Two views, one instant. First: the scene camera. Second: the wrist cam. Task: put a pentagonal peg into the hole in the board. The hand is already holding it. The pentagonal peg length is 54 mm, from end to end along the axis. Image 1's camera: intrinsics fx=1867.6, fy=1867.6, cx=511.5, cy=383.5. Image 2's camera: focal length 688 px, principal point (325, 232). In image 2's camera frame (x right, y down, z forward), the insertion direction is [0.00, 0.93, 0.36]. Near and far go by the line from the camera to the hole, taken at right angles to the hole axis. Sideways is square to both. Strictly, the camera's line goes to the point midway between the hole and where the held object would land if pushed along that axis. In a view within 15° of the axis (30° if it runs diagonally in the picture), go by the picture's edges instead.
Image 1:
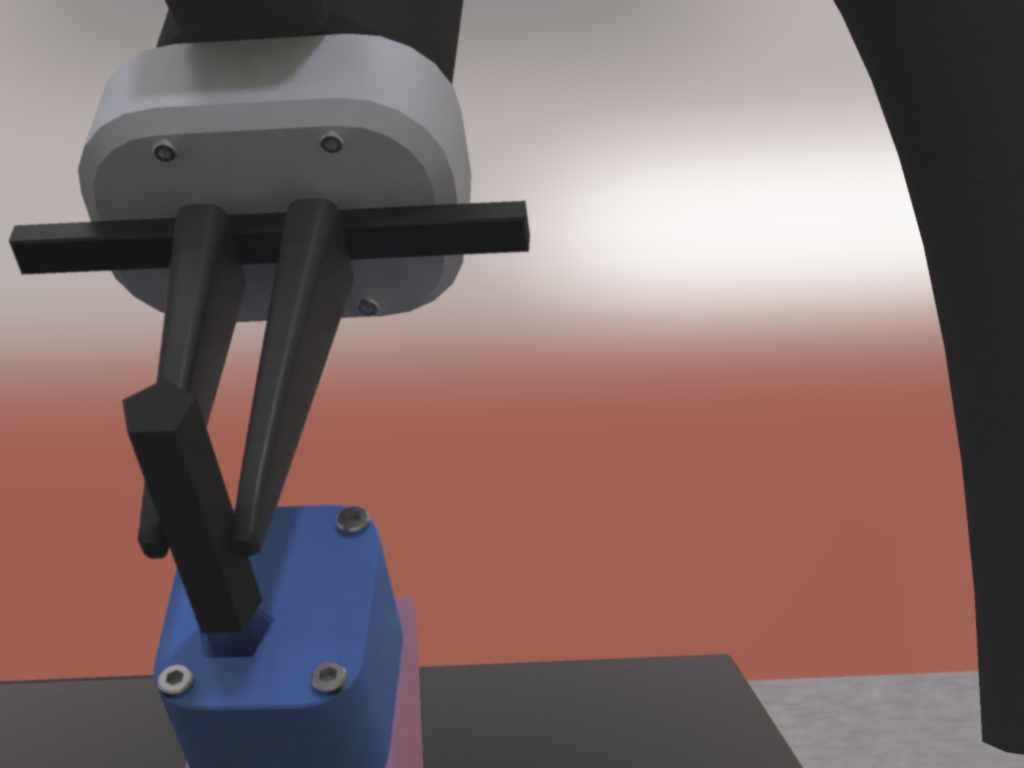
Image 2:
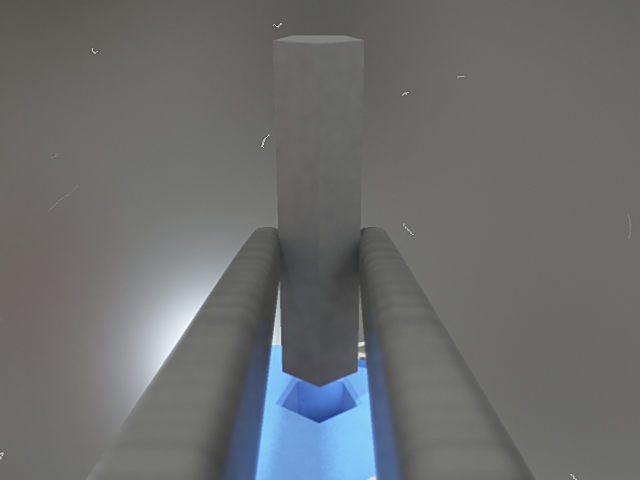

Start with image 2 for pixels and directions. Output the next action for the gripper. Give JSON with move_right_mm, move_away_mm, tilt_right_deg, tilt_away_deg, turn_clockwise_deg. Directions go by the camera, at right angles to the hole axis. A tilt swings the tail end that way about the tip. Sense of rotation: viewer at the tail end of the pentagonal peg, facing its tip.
{"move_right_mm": -0.1, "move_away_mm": 0.1, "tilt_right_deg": 0, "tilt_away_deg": 0, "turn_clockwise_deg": 0}
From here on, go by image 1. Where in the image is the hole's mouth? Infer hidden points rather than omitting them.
(234, 630)
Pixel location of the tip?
(227, 609)
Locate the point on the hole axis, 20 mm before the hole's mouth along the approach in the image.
(210, 562)
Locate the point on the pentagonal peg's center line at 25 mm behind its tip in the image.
(196, 521)
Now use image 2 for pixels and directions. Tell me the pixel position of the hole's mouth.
(319, 395)
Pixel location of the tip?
(320, 365)
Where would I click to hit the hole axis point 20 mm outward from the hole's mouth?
(319, 291)
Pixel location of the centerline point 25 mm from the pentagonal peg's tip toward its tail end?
(319, 227)
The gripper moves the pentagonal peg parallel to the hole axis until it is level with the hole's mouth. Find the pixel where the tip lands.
(320, 395)
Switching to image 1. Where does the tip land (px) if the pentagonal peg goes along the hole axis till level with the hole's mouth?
(234, 630)
